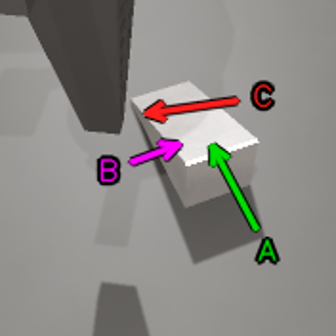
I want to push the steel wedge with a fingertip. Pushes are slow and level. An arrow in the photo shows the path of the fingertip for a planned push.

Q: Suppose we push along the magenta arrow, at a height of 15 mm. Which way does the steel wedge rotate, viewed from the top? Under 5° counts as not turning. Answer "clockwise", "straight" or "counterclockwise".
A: straight
